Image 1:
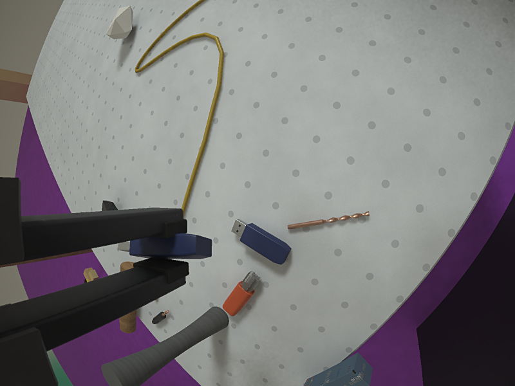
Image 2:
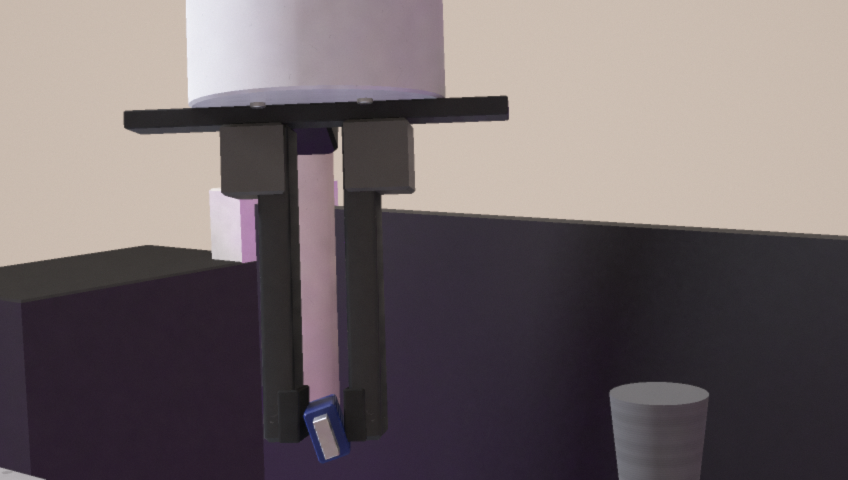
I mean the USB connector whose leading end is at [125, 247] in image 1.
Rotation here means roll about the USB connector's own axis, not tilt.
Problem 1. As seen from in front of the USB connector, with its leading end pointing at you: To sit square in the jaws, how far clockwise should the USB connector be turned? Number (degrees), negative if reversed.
17
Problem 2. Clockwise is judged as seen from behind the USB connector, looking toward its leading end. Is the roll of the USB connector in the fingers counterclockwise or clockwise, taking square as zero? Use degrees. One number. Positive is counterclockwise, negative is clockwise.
-17
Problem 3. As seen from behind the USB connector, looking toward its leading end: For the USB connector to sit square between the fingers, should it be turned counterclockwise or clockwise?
counterclockwise
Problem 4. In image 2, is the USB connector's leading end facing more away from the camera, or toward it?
toward
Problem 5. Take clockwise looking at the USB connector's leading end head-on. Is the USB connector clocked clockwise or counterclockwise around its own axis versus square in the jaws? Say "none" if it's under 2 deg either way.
counterclockwise
